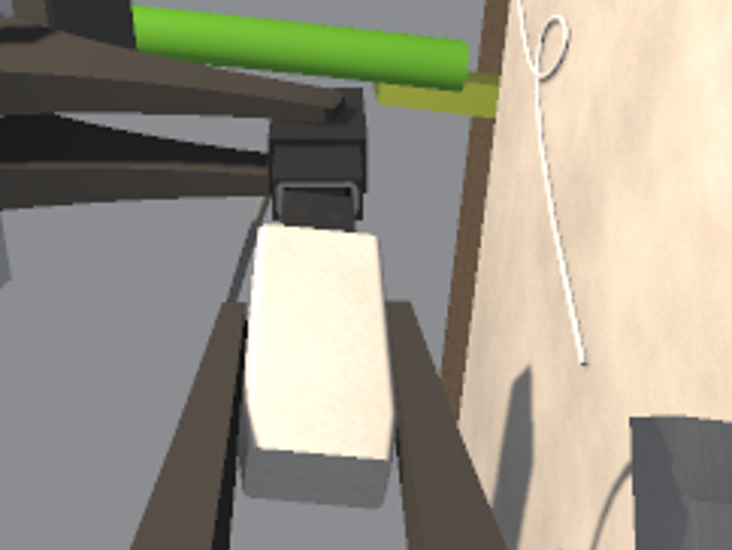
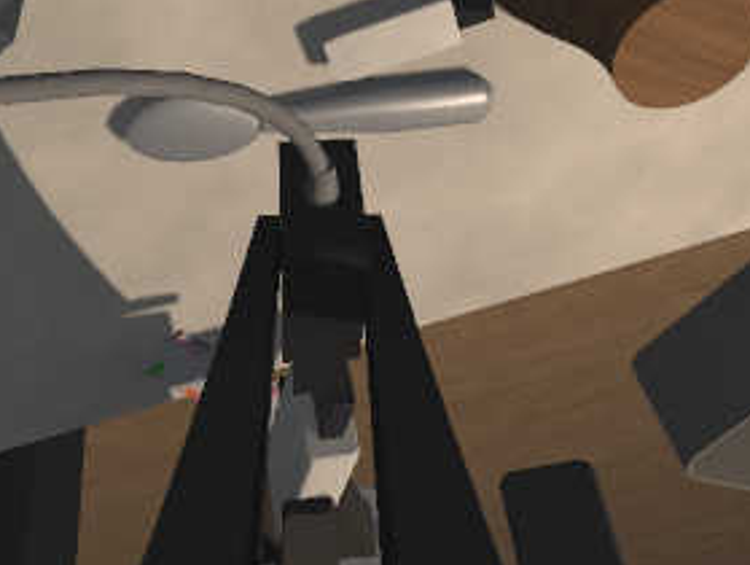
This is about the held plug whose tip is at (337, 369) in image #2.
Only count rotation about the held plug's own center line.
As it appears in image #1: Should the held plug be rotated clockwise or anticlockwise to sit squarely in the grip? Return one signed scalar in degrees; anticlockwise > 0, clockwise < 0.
7
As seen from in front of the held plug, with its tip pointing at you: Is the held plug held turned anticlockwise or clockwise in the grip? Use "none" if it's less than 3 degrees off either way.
anticlockwise
